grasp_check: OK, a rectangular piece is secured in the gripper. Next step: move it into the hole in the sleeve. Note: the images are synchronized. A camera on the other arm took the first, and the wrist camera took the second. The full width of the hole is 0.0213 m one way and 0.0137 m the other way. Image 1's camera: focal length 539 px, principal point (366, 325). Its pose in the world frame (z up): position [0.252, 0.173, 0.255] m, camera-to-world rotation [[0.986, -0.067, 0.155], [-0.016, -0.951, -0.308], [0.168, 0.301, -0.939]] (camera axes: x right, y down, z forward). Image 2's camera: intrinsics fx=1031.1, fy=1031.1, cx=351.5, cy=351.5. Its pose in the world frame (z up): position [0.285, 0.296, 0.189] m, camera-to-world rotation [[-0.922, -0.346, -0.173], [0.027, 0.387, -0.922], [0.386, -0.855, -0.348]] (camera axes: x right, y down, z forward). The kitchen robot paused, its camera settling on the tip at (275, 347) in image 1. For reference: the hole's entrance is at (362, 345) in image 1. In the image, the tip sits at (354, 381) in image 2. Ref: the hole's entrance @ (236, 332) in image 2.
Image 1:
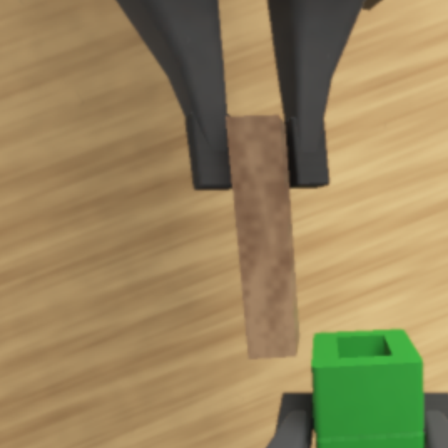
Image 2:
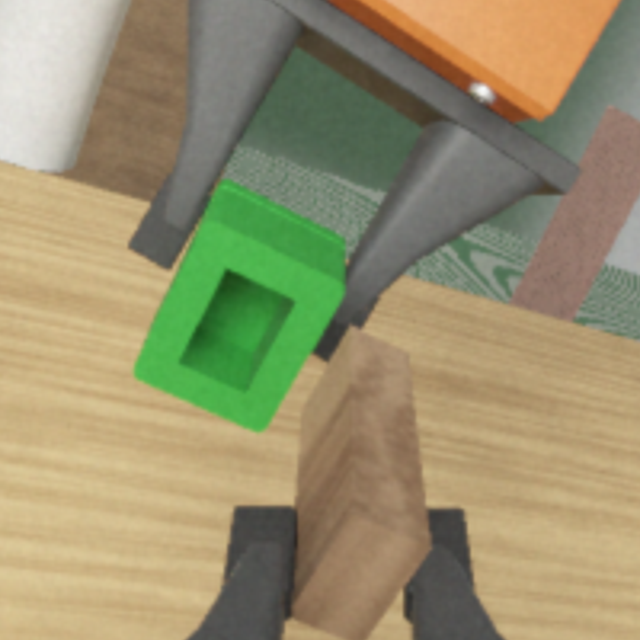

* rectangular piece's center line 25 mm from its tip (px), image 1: (268, 252)
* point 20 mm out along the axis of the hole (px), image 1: (360, 272)
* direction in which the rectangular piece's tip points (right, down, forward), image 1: [0.04, 0.97, 0.23]
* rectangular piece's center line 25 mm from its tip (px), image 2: (355, 455)
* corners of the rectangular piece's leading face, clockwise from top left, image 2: (350, 325), (408, 352), (358, 433), (301, 408)
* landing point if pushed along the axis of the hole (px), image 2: (354, 378)
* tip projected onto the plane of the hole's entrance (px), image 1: (276, 351)
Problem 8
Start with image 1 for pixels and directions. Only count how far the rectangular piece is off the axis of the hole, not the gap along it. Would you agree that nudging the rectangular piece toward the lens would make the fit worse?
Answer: Yes
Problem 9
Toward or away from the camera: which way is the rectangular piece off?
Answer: Toward the camera
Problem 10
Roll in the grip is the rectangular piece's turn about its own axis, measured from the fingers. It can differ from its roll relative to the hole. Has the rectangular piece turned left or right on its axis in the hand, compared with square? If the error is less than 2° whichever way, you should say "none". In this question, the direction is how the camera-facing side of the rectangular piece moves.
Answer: left
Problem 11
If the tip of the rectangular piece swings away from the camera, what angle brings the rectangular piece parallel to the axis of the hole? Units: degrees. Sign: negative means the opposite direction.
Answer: 0
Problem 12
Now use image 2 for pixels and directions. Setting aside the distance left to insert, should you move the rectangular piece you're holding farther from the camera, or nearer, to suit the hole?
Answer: Nearer
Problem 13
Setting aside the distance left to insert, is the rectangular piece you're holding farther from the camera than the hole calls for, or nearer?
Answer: Farther
